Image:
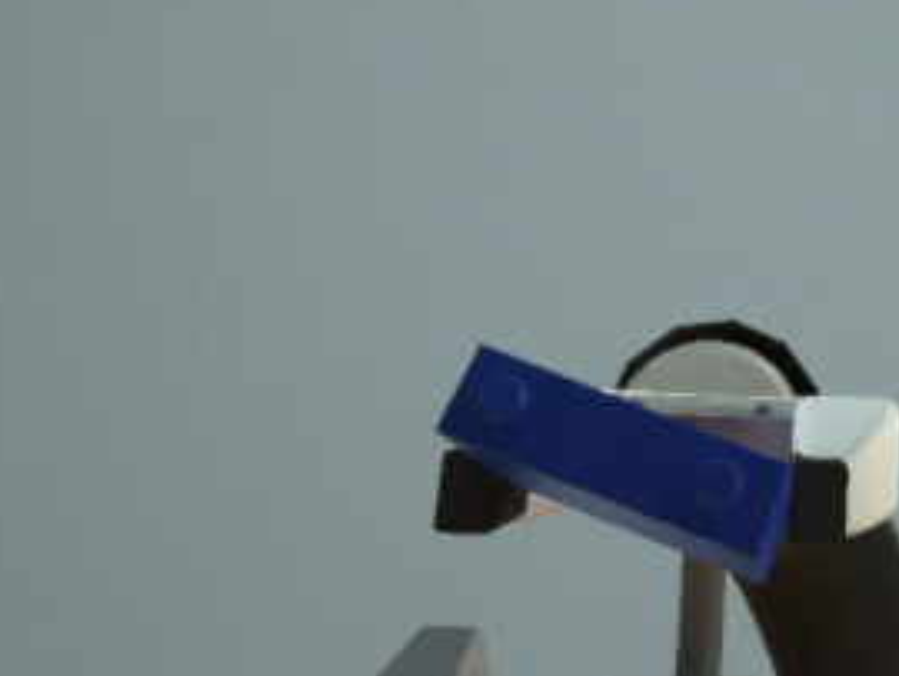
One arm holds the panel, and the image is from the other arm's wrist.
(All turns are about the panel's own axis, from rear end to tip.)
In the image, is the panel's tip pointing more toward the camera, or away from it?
toward

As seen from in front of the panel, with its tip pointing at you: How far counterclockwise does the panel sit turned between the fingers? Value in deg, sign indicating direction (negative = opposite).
-19

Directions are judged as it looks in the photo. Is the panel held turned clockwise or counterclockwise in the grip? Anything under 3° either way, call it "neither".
clockwise
